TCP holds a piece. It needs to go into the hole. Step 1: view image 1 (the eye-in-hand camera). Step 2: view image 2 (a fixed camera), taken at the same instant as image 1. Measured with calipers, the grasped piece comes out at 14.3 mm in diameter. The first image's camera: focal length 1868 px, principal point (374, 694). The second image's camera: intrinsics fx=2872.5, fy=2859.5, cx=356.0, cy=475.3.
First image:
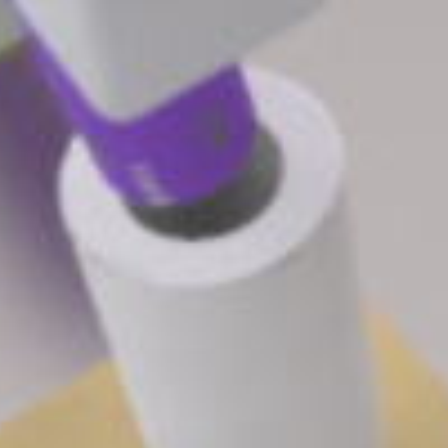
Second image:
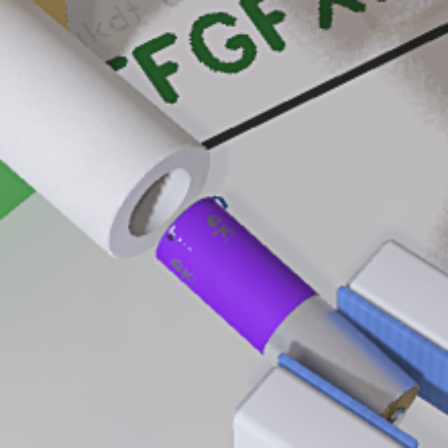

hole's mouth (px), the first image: (200, 172)
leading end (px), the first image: (175, 134)
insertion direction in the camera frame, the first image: [0.09, 0.42, 0.91]
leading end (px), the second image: (183, 227)
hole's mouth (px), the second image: (159, 202)
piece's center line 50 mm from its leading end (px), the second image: (392, 416)
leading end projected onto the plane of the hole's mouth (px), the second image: (160, 207)
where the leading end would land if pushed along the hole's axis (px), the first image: (187, 180)
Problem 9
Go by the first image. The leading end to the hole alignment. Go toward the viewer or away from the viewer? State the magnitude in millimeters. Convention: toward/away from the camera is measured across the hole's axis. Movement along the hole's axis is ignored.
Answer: away, 0.5 mm
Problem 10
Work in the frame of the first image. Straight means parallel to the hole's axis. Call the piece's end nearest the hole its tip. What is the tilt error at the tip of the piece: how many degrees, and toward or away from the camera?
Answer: 4° away from the camera
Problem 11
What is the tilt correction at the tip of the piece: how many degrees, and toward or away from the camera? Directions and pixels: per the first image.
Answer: 4° toward the camera
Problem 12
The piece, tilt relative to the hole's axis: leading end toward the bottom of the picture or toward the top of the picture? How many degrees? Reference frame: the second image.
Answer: up, 1°
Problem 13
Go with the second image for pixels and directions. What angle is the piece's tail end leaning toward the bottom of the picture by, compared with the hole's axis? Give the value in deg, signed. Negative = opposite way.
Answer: 1
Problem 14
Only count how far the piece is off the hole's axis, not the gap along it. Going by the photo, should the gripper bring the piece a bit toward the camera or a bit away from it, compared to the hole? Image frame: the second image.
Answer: A bit toward the camera, 1.3 mm.
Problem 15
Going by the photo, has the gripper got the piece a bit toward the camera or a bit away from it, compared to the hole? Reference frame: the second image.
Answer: A bit away from the camera, 1.3 mm.
